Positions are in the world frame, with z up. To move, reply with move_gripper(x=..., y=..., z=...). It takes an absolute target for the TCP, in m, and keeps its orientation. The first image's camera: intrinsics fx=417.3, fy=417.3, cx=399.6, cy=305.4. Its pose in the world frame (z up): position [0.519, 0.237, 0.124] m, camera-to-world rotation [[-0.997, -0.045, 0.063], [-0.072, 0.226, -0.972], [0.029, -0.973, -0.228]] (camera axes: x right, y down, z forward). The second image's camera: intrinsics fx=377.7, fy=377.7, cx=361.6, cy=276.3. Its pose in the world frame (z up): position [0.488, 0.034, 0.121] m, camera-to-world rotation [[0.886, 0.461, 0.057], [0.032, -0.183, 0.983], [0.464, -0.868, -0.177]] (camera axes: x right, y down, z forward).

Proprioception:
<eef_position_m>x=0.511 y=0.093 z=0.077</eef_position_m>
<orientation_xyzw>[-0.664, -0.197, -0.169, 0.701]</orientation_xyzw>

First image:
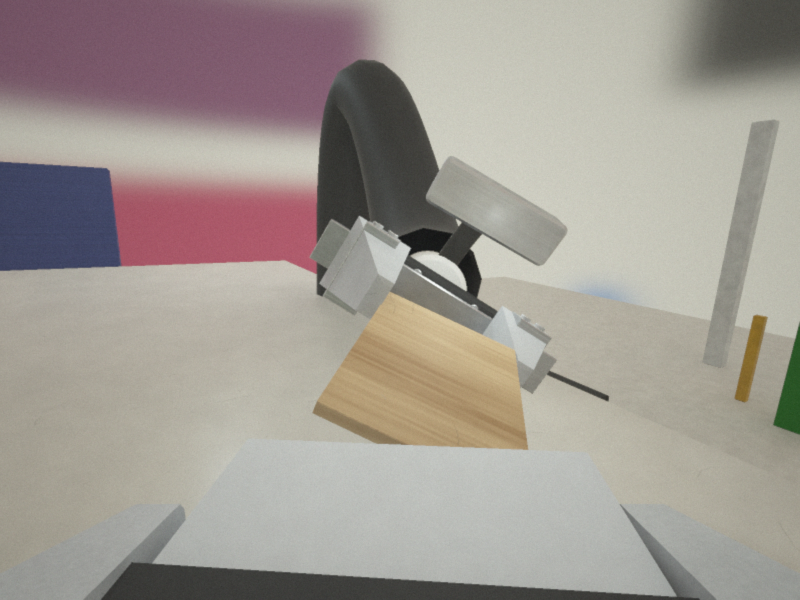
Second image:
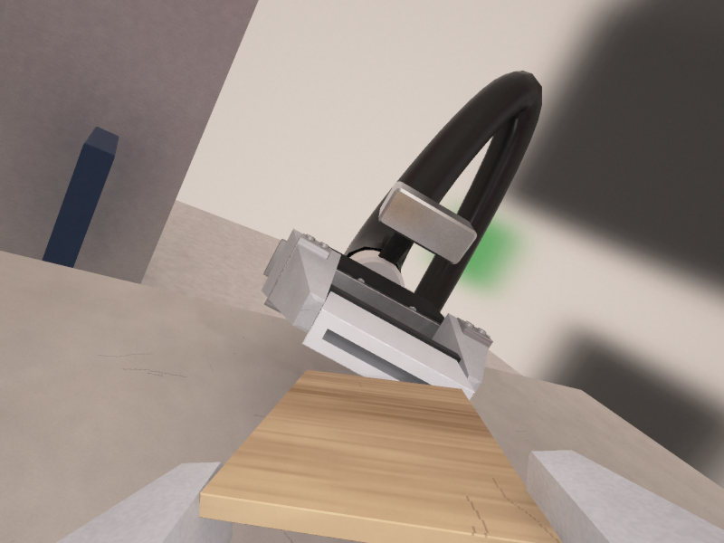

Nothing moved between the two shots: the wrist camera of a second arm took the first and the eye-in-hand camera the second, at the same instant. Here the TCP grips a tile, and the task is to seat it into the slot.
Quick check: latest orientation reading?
[-0.664, -0.197, -0.169, 0.701]
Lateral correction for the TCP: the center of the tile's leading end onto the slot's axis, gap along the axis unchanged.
move_gripper(x=0.513, y=0.093, z=0.079)
